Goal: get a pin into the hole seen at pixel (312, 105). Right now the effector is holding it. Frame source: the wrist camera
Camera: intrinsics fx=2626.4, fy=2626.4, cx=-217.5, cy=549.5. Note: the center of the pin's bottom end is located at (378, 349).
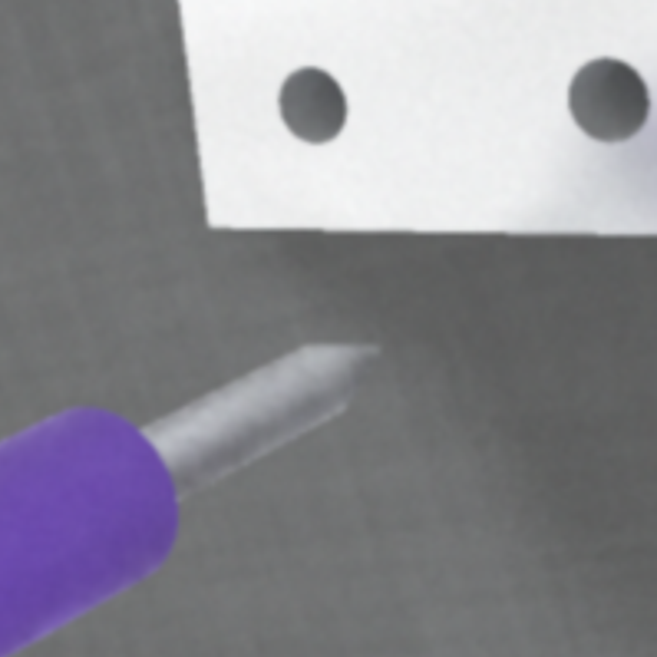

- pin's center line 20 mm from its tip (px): (240, 422)
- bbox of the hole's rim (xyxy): [278, 66, 347, 144]
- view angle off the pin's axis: 35°
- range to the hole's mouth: 21.9 cm
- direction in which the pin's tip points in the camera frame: [0.67, -0.32, 0.67]
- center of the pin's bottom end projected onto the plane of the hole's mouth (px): (403, 334)
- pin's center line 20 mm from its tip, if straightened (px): (240, 431)
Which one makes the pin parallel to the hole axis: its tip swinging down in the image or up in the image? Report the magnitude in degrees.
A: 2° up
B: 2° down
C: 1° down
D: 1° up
A
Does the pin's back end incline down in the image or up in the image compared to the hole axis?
up
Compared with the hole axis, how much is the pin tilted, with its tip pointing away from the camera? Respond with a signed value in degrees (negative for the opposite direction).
1
